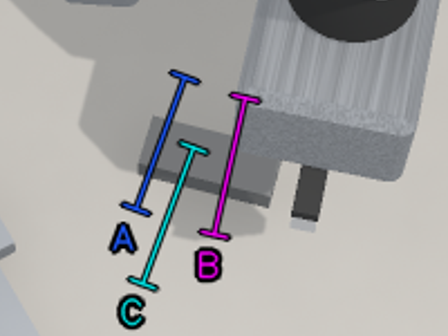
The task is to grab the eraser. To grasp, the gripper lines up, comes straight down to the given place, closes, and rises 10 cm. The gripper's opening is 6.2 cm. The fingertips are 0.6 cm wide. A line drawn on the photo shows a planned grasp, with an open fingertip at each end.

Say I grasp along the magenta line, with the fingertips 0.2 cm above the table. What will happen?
It's held firmly, and lifts cleanly.
